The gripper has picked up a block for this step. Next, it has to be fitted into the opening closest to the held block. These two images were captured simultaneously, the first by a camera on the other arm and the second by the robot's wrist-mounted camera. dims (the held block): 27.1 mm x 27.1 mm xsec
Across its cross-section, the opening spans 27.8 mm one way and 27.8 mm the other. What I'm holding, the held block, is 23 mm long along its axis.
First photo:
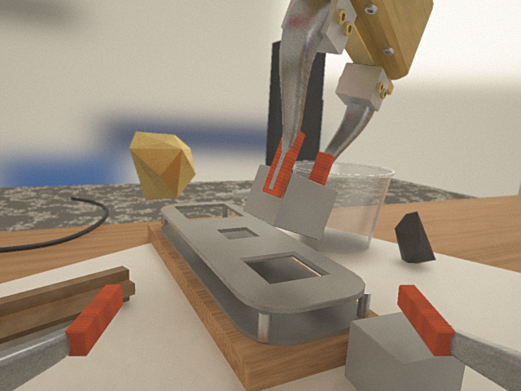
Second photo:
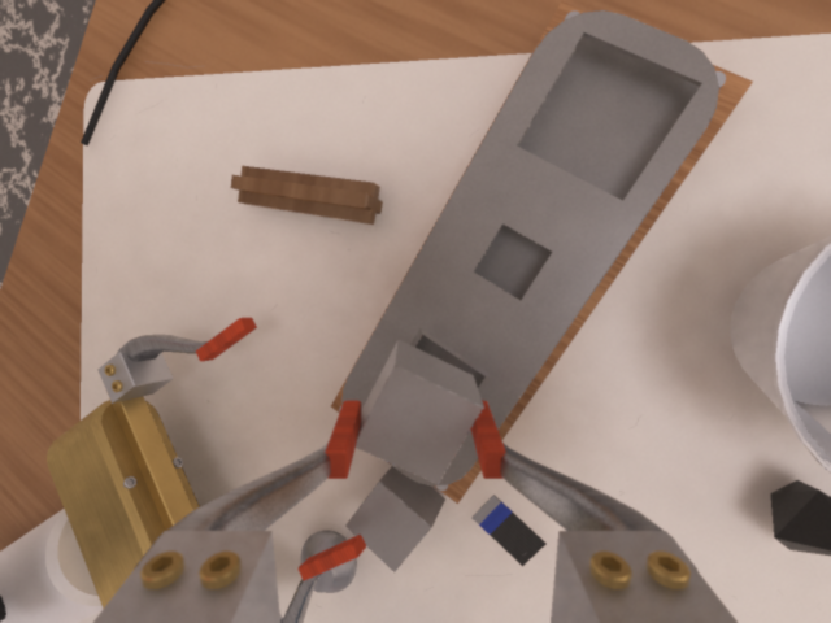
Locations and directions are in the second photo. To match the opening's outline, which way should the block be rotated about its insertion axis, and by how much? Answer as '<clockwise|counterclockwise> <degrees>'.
clockwise 3
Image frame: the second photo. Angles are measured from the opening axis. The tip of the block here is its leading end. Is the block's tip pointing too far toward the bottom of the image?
No
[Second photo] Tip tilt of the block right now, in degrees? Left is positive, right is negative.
+18°
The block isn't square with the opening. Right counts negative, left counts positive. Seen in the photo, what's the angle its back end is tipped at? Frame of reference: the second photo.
-18°
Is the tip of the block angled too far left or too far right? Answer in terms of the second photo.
Too far left
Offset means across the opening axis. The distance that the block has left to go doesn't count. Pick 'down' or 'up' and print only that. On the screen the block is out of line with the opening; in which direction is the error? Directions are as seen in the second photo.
up
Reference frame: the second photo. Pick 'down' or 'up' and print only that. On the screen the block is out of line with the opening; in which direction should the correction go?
down
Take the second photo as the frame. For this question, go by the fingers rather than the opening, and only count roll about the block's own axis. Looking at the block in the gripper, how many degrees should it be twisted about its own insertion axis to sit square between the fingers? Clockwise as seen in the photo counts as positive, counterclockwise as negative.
-27°
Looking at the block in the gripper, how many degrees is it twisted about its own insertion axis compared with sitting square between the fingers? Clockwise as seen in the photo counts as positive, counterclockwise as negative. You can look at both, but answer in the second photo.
27°
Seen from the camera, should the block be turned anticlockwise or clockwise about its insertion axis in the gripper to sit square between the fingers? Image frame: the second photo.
Anticlockwise
